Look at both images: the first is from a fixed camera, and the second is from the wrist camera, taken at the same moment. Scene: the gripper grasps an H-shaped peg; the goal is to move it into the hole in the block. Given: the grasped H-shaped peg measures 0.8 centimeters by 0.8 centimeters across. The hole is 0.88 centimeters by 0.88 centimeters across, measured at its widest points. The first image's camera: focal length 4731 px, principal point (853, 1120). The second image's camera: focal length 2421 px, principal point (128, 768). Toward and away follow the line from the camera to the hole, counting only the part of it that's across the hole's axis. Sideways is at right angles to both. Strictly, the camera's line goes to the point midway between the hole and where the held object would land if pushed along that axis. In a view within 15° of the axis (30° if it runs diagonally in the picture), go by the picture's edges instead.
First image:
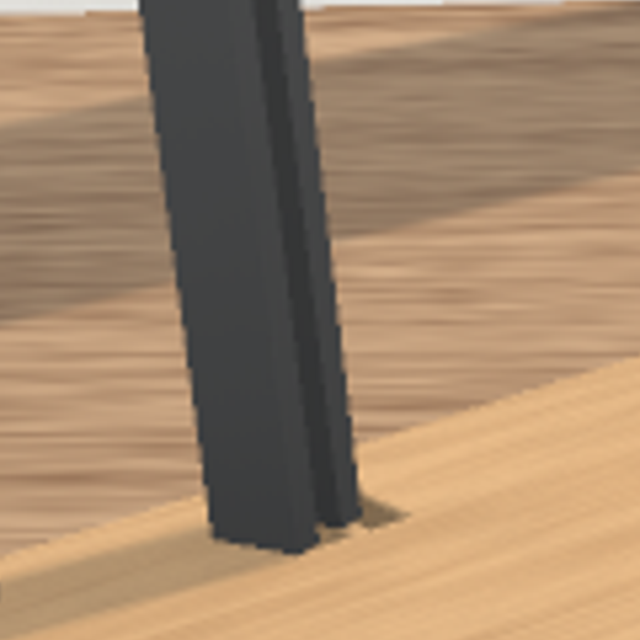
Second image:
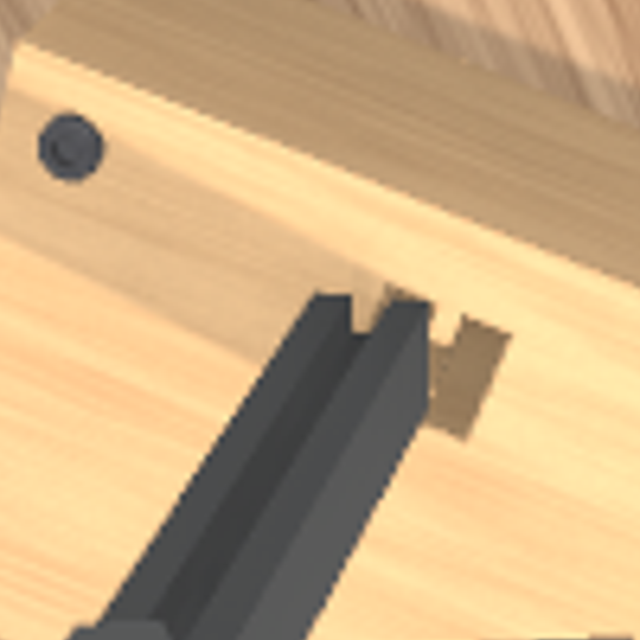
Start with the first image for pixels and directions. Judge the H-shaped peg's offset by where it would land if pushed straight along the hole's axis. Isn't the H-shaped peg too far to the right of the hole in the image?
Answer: No
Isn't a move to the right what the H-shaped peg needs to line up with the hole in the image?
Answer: Yes
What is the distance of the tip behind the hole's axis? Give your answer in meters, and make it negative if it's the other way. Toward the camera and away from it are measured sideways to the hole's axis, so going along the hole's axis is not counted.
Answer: -0.0023
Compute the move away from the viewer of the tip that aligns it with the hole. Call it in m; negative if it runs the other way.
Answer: 0.0023
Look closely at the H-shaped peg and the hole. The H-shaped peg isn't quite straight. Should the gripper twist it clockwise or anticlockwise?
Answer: clockwise
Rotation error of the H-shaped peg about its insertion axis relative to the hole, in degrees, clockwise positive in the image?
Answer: -19
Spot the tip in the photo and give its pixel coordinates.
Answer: (287, 527)
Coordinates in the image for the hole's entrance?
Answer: (327, 516)
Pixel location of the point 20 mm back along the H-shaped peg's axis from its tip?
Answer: (254, 271)
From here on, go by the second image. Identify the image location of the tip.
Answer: (372, 350)
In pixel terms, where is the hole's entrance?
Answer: (426, 365)
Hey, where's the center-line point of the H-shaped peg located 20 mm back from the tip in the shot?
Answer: (289, 490)
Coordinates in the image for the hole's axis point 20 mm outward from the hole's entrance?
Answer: (358, 507)
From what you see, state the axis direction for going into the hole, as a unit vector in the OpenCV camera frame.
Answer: [0.30, -0.57, 0.77]
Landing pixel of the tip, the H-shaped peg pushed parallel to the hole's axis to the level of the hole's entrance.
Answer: (373, 349)
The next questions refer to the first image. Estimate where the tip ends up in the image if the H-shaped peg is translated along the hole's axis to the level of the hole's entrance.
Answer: (287, 531)
